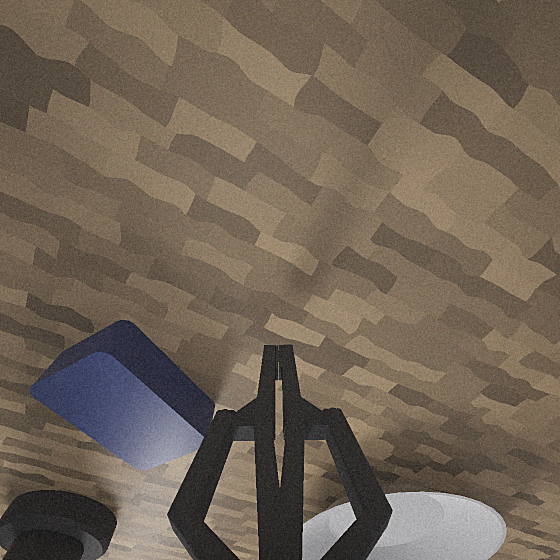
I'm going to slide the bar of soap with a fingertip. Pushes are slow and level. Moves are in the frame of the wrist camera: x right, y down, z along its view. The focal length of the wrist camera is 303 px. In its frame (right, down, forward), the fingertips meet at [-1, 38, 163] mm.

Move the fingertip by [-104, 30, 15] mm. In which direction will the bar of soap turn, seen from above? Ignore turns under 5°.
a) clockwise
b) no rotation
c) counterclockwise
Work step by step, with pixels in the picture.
The push goes from [278, 351] to [100, 396].
In the picture, it goes mostly left.
The center of mass is at [134, 400].
The push's line passes above the center of mass.
Pushing left, above the center of mass, turns it counterclockwise.
Answer: c
